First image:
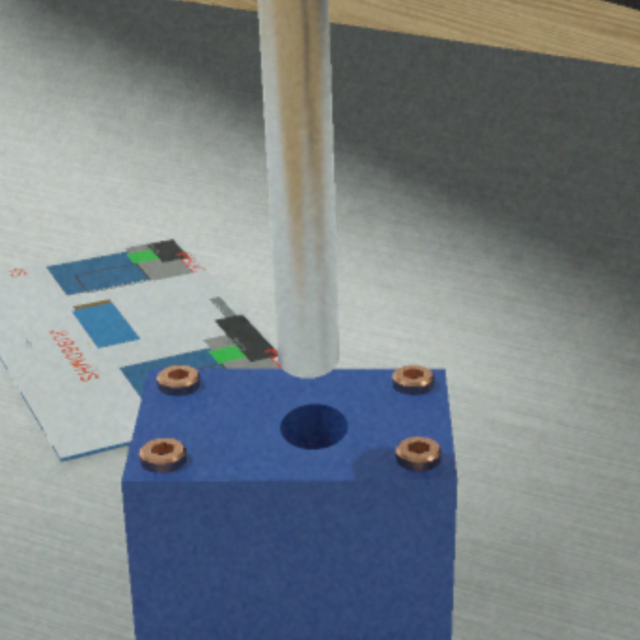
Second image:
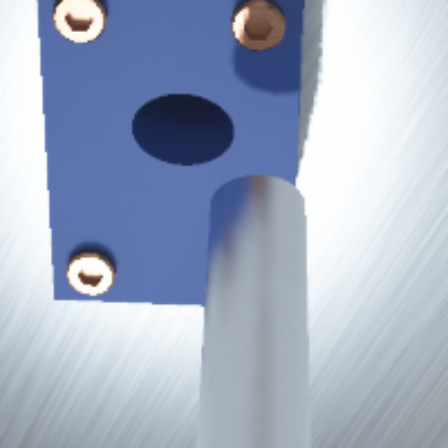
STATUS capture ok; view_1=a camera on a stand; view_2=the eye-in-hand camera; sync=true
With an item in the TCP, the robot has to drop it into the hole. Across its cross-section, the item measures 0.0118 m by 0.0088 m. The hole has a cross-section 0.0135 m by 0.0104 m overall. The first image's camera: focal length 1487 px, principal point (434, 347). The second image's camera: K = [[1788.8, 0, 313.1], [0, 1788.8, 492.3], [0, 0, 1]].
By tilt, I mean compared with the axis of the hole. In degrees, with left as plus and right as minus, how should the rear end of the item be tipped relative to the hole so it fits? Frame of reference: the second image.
+1.9°
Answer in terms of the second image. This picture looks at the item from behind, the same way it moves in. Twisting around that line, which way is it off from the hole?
Counterclockwise.
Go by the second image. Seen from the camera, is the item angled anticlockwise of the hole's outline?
Yes
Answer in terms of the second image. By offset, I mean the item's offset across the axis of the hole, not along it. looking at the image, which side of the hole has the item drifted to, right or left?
right
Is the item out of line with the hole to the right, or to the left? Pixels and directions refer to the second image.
right
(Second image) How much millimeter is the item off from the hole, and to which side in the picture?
10.6 mm to the right
